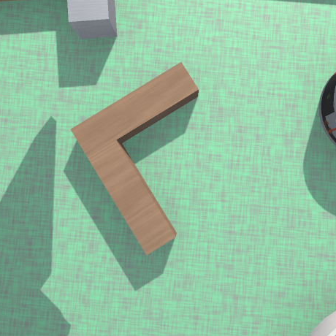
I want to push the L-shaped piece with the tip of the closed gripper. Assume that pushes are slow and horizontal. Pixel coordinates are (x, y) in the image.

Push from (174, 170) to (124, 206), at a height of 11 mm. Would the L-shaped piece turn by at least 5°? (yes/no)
yes
